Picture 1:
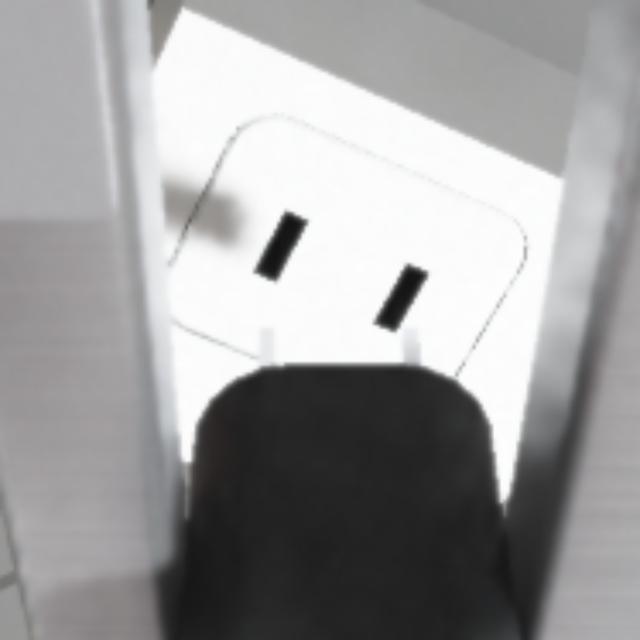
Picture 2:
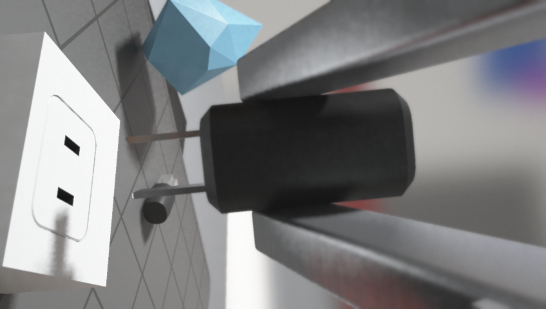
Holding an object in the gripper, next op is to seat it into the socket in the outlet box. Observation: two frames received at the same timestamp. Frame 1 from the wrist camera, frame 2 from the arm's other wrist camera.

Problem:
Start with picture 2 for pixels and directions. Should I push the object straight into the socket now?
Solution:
Not yet. Roll the object 25.0° clockwise, as seen from its tail end. Then push it straight in.
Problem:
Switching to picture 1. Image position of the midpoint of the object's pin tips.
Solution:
x=337, y=354
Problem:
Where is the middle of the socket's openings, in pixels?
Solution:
x=341, y=272
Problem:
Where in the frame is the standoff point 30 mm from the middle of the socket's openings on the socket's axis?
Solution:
x=341, y=445
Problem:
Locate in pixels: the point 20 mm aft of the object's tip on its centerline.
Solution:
x=342, y=483
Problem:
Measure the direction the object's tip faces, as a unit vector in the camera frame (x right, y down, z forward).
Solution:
[0.00, -0.64, 0.77]
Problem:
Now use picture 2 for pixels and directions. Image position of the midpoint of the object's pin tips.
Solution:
x=133, y=167
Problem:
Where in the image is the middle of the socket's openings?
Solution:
x=69, y=170
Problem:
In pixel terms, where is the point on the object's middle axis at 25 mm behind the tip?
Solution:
x=239, y=156
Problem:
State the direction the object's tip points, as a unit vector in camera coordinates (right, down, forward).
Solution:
[-1.00, 0.10, -0.01]
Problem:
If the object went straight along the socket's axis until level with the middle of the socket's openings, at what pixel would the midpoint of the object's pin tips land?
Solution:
x=69, y=172
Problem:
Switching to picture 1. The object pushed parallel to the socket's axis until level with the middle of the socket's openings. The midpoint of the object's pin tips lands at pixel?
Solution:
x=338, y=273
